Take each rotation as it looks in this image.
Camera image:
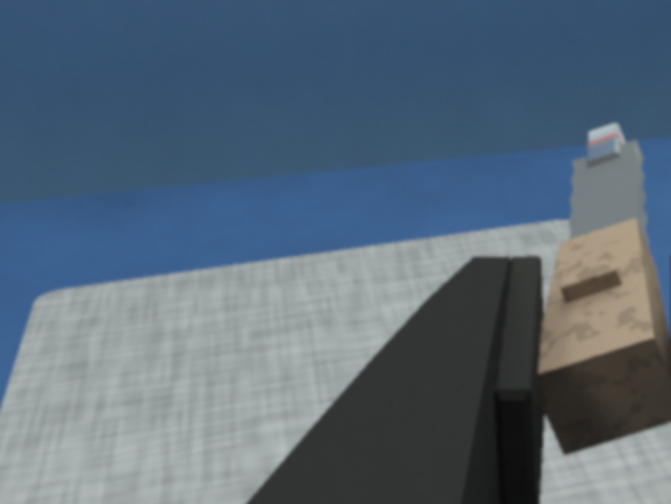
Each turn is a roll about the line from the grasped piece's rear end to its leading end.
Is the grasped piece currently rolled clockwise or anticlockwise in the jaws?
anticlockwise
